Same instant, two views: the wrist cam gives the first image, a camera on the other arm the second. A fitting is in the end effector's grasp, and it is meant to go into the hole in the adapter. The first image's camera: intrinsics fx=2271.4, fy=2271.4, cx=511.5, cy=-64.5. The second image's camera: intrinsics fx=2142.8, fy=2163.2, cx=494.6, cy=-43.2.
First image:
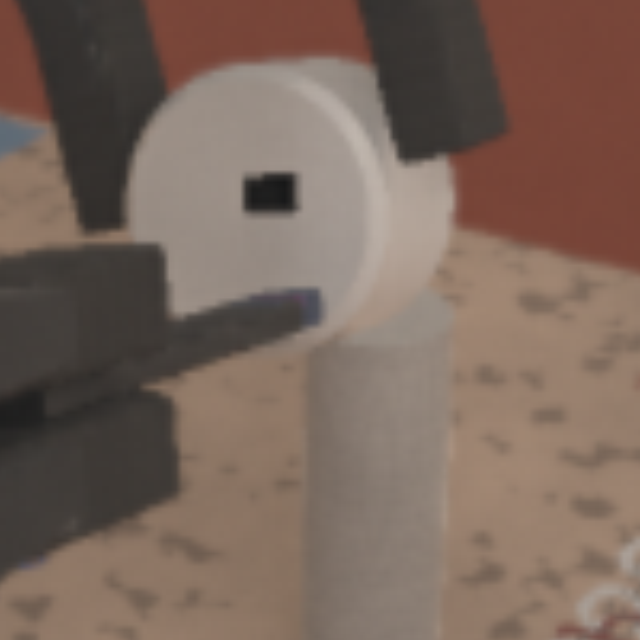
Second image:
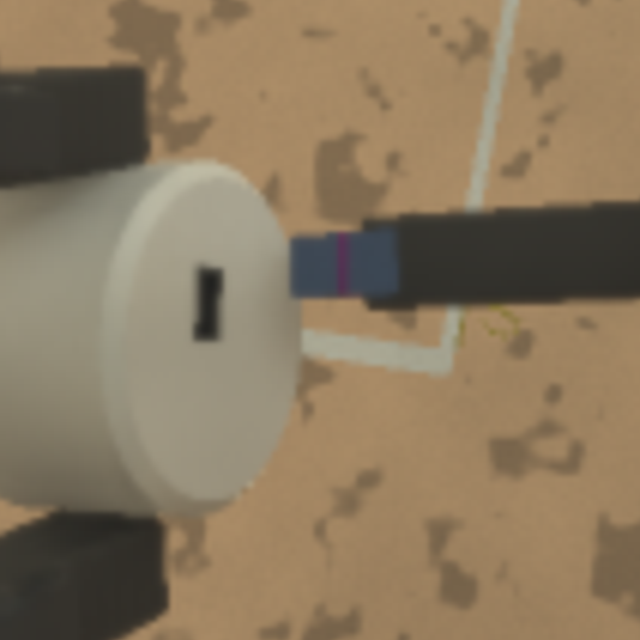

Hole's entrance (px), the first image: (270, 193)
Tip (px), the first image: (297, 305)
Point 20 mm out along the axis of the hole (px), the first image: (155, 217)
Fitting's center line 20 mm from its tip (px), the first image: (191, 341)
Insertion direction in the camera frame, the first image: [0.36, 0.01, 0.93]
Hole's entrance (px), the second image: (208, 303)
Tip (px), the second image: (300, 267)
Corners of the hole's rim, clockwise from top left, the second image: (196, 265), (222, 267), (220, 340), (194, 339)
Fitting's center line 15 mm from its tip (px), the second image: (470, 258)
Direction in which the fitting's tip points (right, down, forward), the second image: [-0.89, 0.11, 0.43]
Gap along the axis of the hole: 0.20 cm
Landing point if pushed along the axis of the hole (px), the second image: (278, 267)
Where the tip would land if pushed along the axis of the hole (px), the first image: (307, 302)
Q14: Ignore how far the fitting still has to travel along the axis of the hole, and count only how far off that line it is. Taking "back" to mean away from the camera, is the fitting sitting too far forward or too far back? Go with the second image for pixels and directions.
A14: too far back
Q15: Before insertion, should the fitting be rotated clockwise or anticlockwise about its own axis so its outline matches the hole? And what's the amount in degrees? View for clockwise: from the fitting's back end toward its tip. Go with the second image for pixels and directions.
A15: 0 degrees
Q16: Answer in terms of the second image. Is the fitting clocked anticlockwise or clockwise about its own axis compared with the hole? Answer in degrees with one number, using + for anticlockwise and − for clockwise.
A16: 0
